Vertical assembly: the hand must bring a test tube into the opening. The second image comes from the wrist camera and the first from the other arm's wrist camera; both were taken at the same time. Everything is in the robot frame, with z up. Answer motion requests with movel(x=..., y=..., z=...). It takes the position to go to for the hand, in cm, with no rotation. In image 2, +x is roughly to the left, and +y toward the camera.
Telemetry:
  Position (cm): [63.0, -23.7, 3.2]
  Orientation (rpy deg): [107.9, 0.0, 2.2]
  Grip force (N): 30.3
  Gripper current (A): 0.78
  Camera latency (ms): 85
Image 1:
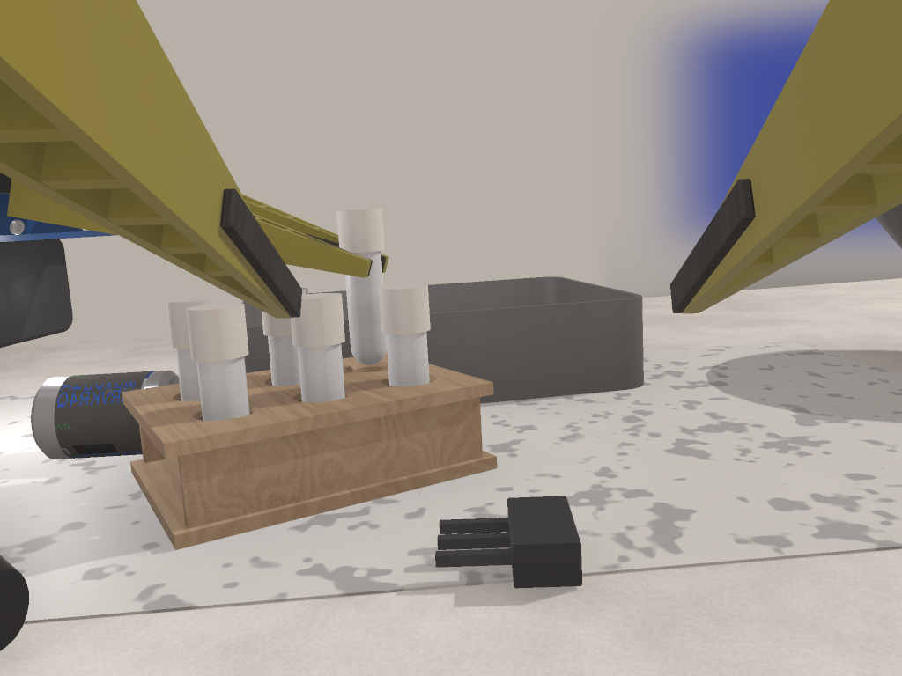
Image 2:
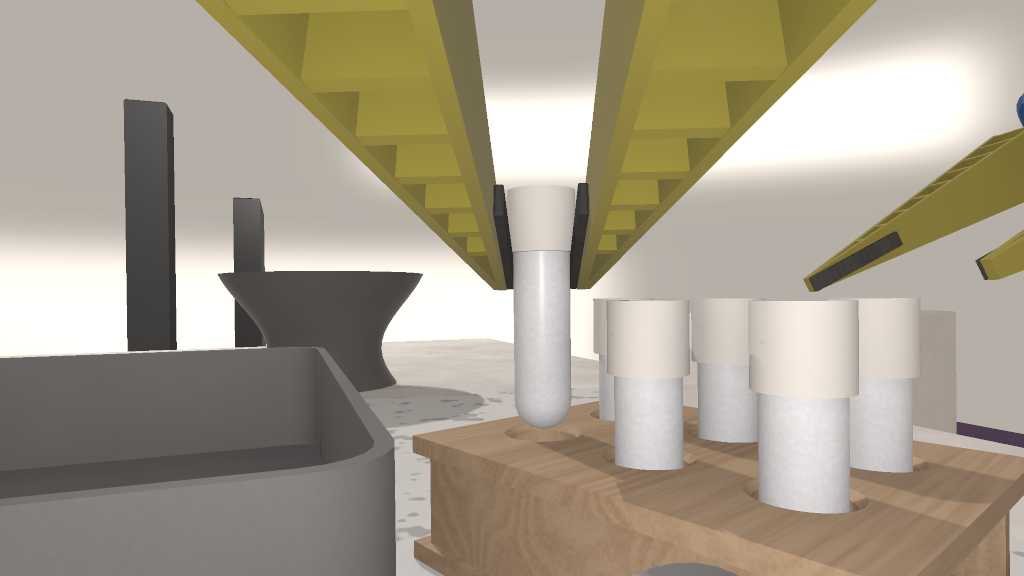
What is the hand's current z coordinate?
3.2 cm
